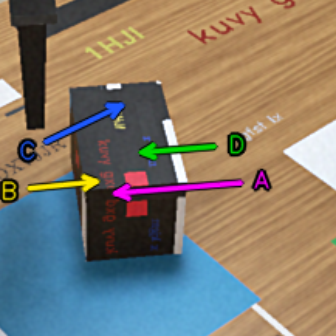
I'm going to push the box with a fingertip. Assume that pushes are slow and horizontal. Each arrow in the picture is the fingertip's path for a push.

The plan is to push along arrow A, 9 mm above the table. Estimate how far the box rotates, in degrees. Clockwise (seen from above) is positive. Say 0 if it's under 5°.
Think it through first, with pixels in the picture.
The push goes from (240, 182) to (115, 193).
In the picture, it goes mostly left.
The center of mass is at (124, 168). Projected to the push's height, it's at (123, 193).
The push's line passes through the center of mass.
Pushing left, through the center of mass, slides it with almost no turn.
Answer: 0
